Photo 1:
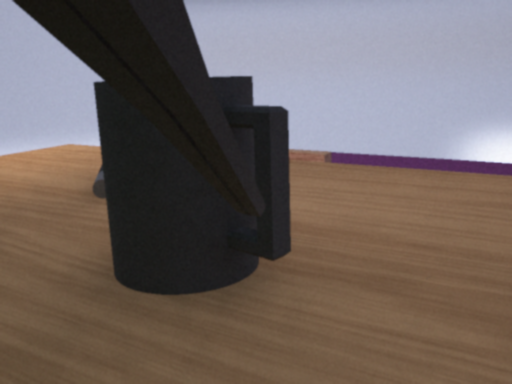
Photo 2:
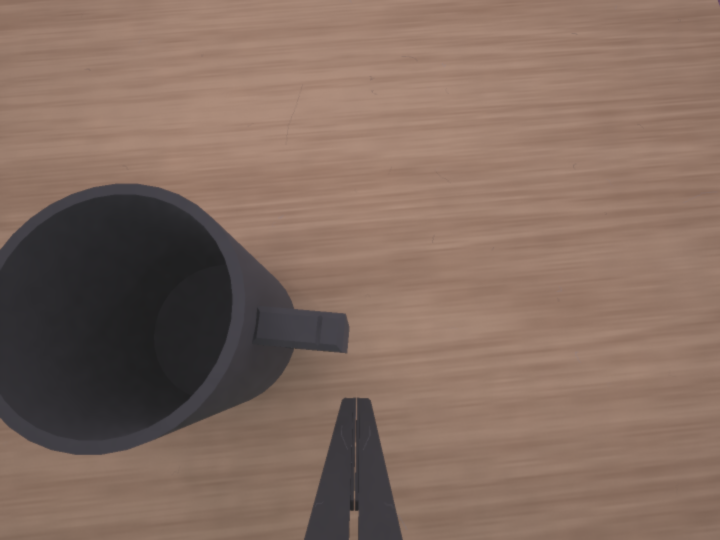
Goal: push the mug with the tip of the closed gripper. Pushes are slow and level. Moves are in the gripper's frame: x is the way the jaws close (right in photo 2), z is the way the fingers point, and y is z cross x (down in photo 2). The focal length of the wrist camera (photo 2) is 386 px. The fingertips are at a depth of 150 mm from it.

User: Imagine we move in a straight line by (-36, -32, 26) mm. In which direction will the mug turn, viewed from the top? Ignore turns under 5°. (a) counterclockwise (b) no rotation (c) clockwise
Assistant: a

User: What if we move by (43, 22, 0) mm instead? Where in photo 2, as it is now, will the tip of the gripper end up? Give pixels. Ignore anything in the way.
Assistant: (459, 443)

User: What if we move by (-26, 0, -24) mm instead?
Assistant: (277, 455)
